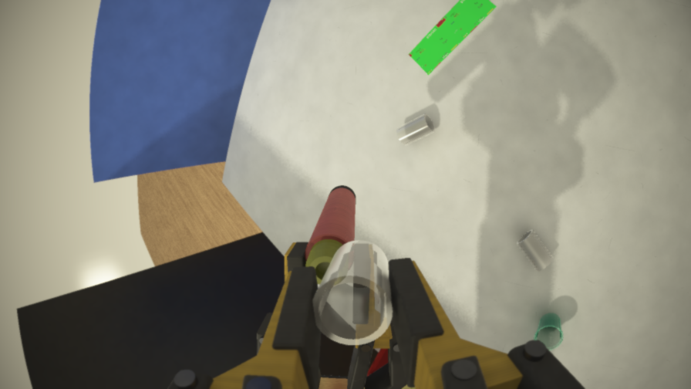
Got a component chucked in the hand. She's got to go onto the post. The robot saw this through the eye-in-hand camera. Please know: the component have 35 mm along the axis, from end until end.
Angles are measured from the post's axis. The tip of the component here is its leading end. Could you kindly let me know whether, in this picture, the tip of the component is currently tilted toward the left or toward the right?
The tip is tilted toward the right.

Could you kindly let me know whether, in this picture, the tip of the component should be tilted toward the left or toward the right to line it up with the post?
The tip should be tilted toward the left.

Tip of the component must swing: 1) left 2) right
1

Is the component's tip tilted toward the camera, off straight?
No.

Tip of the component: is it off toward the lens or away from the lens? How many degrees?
Away from the lens, 6°

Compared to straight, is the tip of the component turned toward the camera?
No

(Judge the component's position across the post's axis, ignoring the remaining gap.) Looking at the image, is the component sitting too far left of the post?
No

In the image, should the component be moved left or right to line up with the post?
Left

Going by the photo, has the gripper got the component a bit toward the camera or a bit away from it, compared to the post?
A bit toward the camera, 4.3 mm.

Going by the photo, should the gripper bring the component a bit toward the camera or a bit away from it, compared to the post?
A bit away from the camera, 4.3 mm.

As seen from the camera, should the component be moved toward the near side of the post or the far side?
far
